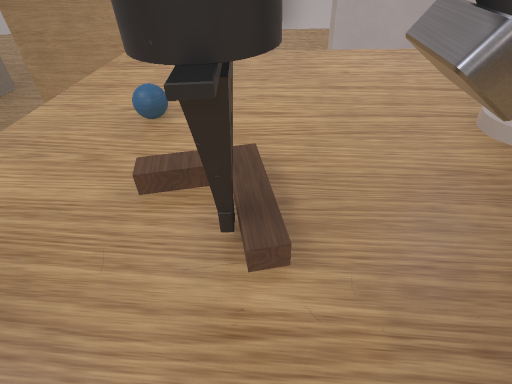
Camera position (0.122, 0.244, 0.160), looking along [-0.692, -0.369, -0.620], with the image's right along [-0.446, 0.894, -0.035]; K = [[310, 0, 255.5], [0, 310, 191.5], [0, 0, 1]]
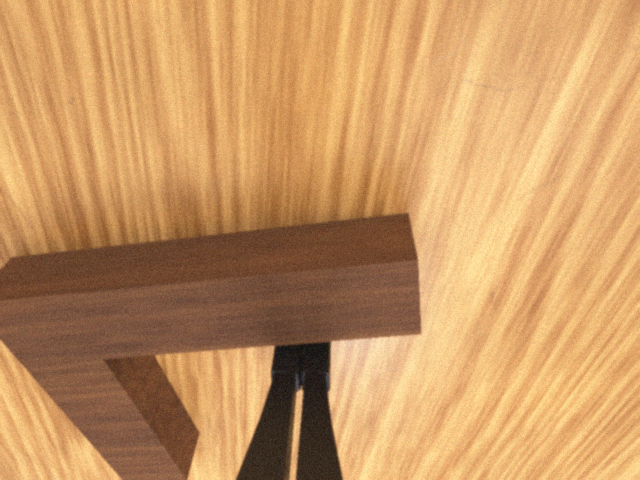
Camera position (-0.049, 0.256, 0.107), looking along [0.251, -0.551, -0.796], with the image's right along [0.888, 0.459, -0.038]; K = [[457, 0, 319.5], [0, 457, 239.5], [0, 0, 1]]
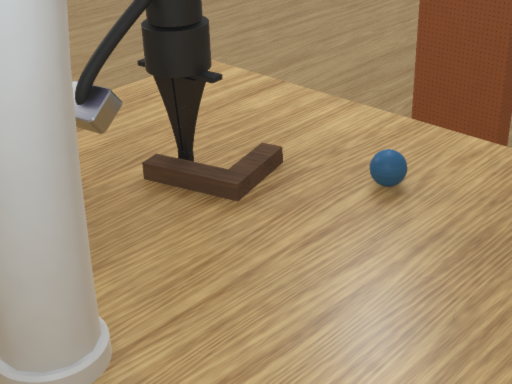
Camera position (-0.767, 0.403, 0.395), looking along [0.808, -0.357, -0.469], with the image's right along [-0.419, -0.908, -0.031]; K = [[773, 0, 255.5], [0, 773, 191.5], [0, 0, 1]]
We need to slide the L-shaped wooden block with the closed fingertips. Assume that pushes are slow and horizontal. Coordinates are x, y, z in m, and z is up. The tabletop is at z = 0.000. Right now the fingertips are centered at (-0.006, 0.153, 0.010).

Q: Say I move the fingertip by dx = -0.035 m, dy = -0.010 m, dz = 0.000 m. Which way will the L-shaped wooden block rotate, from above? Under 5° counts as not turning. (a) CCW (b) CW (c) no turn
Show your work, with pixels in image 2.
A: The push goes from (304, 335) to (188, 315).
In image 2, it goes mostly left.
The center of mass is at (169, 343).
The push's line passes above the center of mass.
Pushing left, above the center of mass, turns it counterclockwise.
Answer: a

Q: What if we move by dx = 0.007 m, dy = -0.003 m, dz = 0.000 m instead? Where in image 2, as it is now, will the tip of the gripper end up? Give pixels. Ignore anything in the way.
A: (318, 347)

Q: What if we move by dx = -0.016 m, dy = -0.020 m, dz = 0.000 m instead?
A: (236, 353)

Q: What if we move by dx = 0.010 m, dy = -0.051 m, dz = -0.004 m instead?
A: (270, 410)

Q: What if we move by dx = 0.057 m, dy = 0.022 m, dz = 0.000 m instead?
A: (494, 354)
